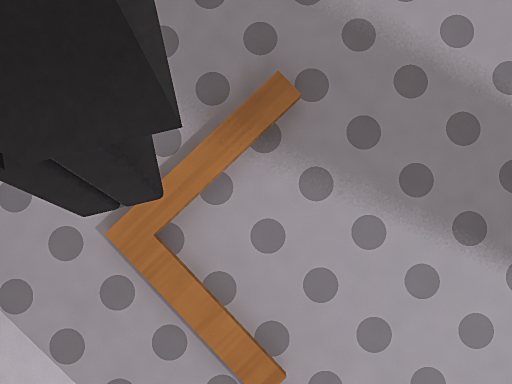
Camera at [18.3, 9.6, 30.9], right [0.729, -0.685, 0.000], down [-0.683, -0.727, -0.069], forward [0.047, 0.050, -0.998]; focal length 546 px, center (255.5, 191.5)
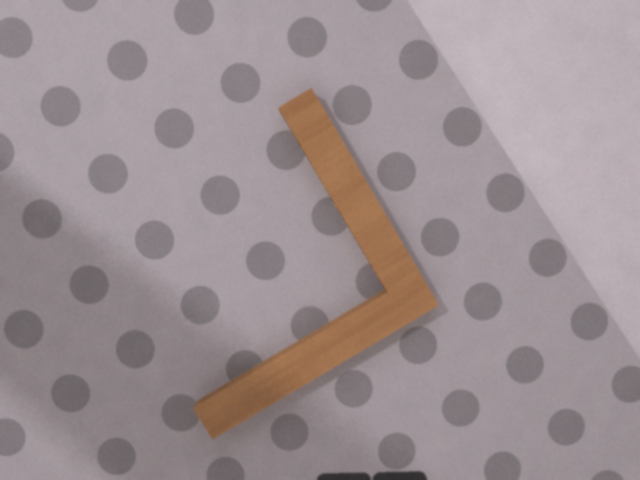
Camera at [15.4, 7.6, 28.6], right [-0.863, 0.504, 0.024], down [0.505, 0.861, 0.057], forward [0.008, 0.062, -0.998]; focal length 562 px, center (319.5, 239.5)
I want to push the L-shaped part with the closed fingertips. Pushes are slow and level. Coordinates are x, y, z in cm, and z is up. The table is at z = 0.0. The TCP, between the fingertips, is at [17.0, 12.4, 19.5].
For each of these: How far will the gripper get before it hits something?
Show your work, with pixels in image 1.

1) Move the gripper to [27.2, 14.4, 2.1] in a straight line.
Path of the gripper's tip: [117, 172] to [314, 50]
Height above the table: 19.5 cm to 2.1 cm
Nothing is in the way.
Answer: All the way
